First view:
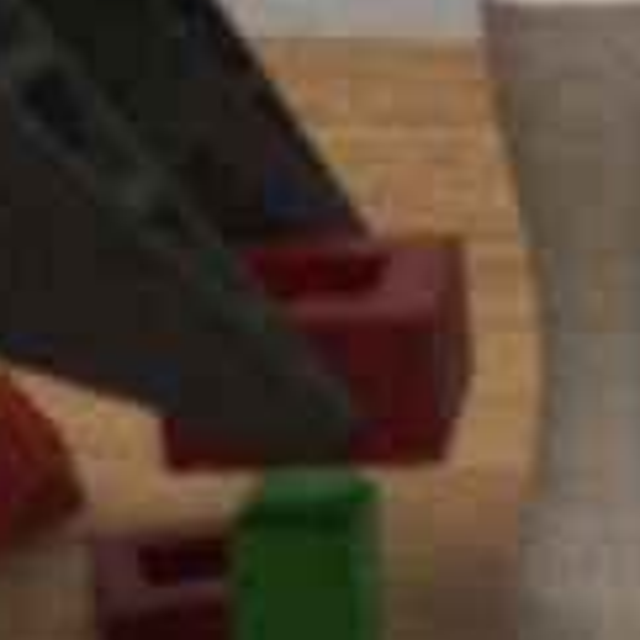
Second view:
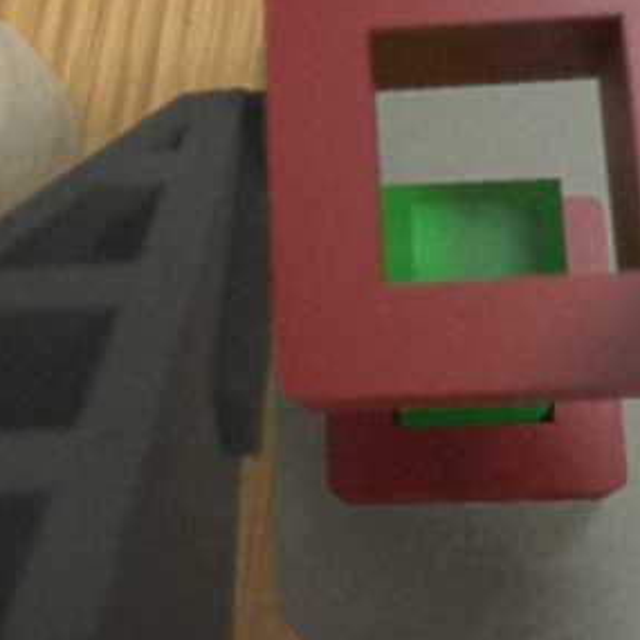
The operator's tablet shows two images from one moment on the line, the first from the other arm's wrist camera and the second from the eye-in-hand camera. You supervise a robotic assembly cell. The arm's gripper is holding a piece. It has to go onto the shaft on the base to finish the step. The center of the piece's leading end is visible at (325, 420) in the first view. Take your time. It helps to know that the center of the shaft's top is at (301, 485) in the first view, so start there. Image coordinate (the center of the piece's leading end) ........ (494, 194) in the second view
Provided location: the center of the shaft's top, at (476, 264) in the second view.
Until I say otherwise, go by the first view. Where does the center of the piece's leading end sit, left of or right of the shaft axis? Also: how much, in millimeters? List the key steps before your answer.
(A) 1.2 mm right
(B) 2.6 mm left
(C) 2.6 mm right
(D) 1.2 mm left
Lower end at (325, 420), shaft at (301, 485)
Gap along the axis ≈ 7.1 mm
Pushed straight on, it lands at (329, 491)
Its miss has a component of 27.7 px right
Scale that way ≈ 10.49 px/mm
Offset = 27.7 / 10.49 = 2.6 mm
Answer: C
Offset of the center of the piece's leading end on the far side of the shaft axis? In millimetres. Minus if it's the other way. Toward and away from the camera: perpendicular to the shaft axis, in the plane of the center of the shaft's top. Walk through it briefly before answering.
Lower end at (325, 420), shaft at (301, 485)
Gap along the axis ≈ 7.1 mm
Pushed straight on, it lands at (329, 491)
Its miss has a component of 6.8 px closer to the camera
Scale that way ≈ 3.93 px/mm
Offset = 6.8 / 3.93 = 1.7 mm
Answer: -1.7
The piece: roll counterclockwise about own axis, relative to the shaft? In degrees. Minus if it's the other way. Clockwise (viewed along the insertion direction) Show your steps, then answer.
Across its lower end, its midline runs from (193, 426) to (462, 415)
Matched to the shaft, that would run from (193, 425) to (461, 416)
So it's rolled about 1° counterclockwise
Answer: 1
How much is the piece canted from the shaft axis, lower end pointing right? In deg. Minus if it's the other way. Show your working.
Lower end at (325, 420)
10 mm back along its center line: (314, 319)
If it were straight, that would be at (320, 319)
The difference has a component of 6.0 px left
At about 10.81 px/mm, that's 6.0 / 10.81 = 0.6 mm
Its top leans asin(0.6 / 10) = 3° that way, so its lower end points right
Answer: 3
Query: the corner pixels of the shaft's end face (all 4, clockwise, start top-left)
(267, 468), (352, 470), (336, 503), (249, 501)
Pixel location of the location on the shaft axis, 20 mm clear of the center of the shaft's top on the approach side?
(290, 286)
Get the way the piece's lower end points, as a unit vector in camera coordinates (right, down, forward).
[0.11, 0.94, 0.31]
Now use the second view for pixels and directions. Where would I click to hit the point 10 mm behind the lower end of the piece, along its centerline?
(501, 161)
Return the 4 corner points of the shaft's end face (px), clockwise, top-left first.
(410, 205), (535, 200), (544, 325), (416, 329)
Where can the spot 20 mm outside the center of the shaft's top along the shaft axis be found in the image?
(484, 190)
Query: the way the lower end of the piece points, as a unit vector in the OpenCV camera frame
[0.09, 0.28, 0.95]
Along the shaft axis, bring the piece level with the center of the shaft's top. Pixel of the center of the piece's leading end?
(490, 220)
